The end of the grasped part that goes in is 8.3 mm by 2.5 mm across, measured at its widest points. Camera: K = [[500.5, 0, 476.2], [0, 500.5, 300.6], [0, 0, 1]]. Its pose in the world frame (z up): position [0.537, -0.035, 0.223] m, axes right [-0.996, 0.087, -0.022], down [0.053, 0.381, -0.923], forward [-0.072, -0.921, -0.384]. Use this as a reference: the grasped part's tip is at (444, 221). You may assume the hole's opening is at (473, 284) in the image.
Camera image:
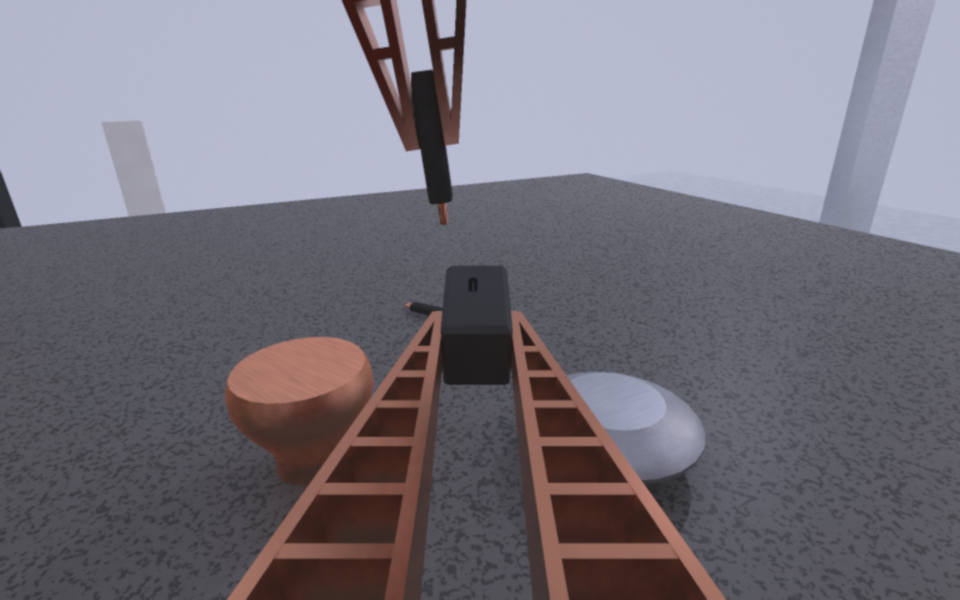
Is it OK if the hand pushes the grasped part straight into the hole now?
Not yet. Tilt the grasped part's rear end 6.4 degrees right and 9.2 degrees to the near side, pivoting on its tip. Move the grasped part 8.8 mm right and 6.8 mm to the near side. Then push it straight in.
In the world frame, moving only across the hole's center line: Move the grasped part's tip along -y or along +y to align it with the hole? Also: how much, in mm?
7.1 mm +y
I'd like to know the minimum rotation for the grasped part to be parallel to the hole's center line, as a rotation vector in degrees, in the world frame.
[-10, -6, 1]
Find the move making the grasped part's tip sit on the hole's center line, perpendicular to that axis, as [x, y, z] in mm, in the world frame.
[-8.5, 7.1, -1.6]
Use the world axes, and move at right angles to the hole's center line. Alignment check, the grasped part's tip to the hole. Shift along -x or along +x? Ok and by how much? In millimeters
8.5 mm -x
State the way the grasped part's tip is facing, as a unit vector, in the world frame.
[-0.10, -0.05, -0.99]
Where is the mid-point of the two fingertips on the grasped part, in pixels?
(433, 145)
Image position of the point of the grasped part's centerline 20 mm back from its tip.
(434, 157)
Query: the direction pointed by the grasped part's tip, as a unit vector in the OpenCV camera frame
[0.12, 0.89, 0.43]
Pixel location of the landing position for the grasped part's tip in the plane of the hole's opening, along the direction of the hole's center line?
(446, 274)
